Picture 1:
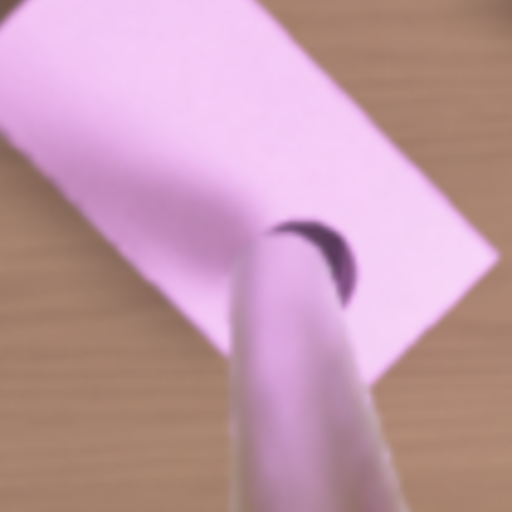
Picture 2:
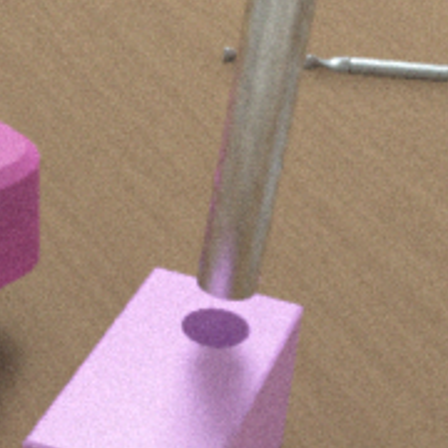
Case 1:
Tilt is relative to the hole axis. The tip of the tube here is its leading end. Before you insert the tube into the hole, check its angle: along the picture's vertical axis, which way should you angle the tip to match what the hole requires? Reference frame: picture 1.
Down
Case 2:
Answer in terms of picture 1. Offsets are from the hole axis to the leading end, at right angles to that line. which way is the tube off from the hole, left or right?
left
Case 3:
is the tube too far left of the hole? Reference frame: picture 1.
yes
